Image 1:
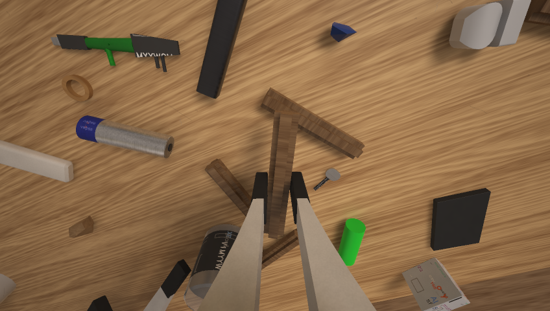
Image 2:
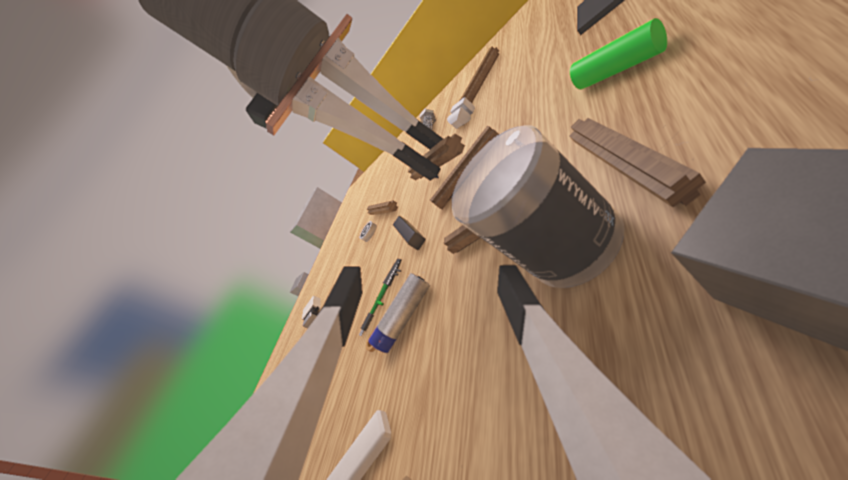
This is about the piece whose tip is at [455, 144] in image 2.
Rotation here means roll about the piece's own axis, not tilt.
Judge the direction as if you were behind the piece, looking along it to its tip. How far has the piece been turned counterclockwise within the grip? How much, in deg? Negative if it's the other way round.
-7

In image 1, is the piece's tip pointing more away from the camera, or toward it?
Away
